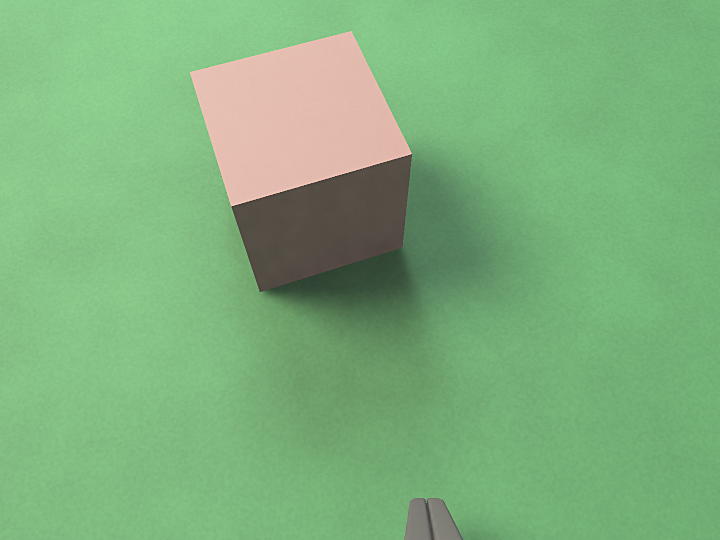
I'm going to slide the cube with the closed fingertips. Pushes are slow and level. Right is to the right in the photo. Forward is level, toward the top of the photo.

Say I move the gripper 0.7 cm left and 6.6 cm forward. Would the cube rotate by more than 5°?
Yes.

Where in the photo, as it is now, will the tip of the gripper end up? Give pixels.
[379, 177]
